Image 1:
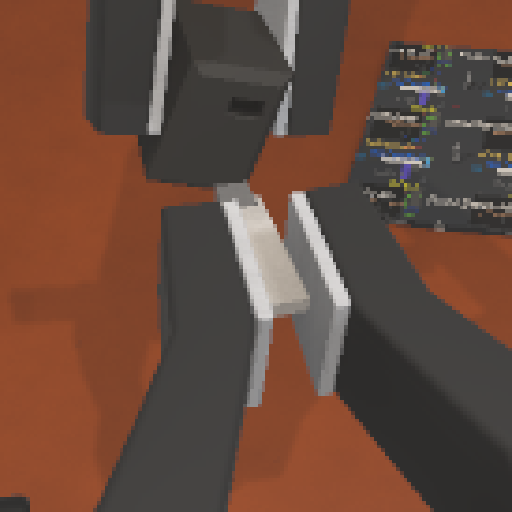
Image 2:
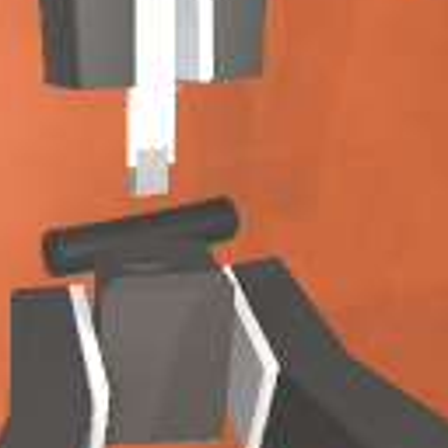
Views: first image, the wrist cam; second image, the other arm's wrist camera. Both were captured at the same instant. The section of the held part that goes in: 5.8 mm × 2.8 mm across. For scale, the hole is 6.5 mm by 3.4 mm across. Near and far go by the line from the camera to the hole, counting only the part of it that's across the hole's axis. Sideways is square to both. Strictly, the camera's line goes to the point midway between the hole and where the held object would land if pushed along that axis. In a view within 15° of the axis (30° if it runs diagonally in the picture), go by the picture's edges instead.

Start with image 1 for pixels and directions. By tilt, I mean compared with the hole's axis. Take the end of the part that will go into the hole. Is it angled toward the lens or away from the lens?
Away from the lens

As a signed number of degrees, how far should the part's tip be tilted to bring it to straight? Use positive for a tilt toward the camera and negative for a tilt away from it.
+4.8°
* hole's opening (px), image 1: (246, 108)

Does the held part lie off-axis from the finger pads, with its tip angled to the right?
no
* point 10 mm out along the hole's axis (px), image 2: (149, 208)
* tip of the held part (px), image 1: (230, 189)
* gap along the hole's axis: 10.3 mm

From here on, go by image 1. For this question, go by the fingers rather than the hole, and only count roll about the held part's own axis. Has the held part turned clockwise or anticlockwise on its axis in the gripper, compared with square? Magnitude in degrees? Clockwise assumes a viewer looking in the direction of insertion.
Unclear from this view: somewhere between 24.0° clockwise and 9.0° anticlockwise. I'd look again from closer, or from another side.
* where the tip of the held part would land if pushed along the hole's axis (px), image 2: (146, 249)

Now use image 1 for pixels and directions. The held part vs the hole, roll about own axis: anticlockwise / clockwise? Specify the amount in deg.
Can't tell exactly from this view: somewhere between 8.0° clockwise and 26.0° anticlockwise. A closer look or another angle would help.
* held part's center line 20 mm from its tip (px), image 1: (256, 248)
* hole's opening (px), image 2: (147, 267)
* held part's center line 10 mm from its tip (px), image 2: (149, 137)
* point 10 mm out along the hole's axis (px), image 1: (257, 137)
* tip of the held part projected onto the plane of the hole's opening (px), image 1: (220, 158)
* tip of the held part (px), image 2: (148, 193)

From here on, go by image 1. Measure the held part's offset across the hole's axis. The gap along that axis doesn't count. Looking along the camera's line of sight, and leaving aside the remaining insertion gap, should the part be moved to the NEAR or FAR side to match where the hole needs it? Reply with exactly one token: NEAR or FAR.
NEAR

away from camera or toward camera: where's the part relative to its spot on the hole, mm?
away from camera, 9.2 mm

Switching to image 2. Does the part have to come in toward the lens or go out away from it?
in

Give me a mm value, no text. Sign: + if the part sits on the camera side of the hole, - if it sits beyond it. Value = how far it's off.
-11.9
